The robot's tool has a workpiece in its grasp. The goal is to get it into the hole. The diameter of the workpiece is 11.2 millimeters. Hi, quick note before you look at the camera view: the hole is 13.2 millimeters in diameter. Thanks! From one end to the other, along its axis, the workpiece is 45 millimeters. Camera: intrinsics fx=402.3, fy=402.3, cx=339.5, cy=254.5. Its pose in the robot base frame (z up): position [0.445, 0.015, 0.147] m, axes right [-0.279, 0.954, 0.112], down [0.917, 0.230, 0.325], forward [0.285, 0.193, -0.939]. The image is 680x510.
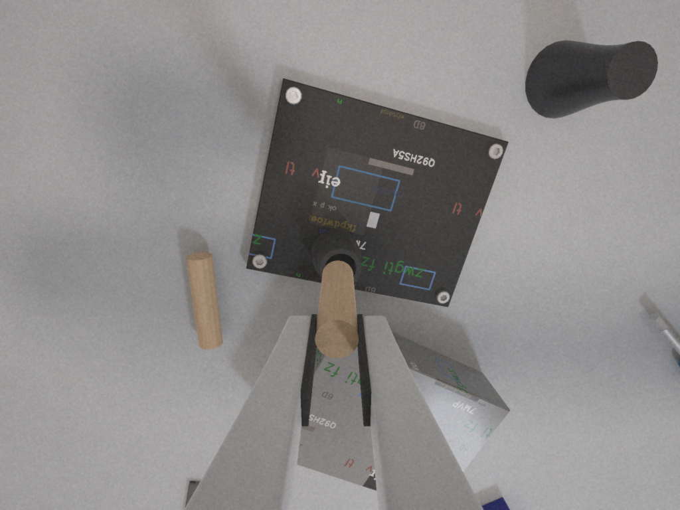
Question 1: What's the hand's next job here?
Swing the workpiece's back end 6° right and 2° away from the camera, pivoting on its tip. Shift the workpiece 1.7 mm right and 6.1 mm away from the camera. Then guide it straight in.

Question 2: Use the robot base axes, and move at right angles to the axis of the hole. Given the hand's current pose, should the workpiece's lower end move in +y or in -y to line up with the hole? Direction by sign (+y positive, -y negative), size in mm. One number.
4.7

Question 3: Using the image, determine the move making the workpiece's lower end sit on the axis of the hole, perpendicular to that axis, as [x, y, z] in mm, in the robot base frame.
[4.3, 4.7, 0.0]

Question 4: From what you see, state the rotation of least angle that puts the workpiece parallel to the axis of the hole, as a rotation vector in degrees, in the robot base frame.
[-6, -1, 0]

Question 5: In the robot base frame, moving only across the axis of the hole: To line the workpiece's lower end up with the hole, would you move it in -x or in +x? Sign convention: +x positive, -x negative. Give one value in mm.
4.3

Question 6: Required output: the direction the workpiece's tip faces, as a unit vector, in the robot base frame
[-0.02, 0.11, -0.99]
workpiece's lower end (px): [337, 275]
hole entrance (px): [340, 268]
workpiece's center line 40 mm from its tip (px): [337, 329]
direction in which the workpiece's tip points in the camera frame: [0.00, -0.32, 0.95]
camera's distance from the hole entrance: 16.7 cm
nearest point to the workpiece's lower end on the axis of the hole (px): [346, 288]
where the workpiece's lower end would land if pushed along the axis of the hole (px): [332, 256]
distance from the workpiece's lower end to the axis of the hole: 6.3 mm
